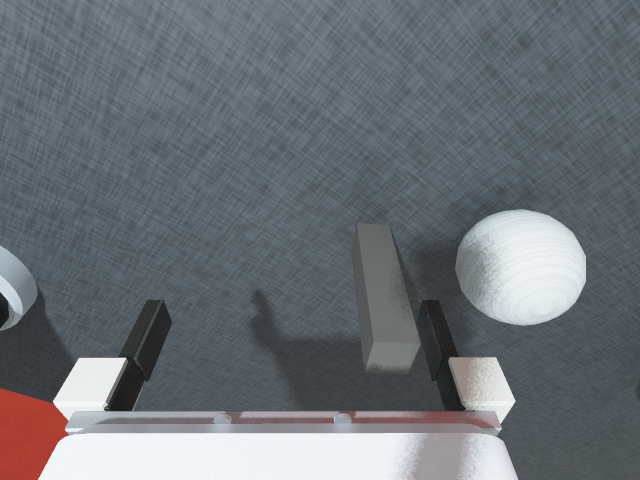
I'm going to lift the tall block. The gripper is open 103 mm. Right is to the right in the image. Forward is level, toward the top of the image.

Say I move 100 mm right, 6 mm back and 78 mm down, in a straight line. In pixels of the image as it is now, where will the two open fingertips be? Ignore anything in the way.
(383, 215) and (556, 215)

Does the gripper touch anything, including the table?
Yes.

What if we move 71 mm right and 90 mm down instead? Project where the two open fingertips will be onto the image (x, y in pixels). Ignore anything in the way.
(333, 197) and (502, 197)

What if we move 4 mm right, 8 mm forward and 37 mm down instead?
(198, 240) and (413, 241)
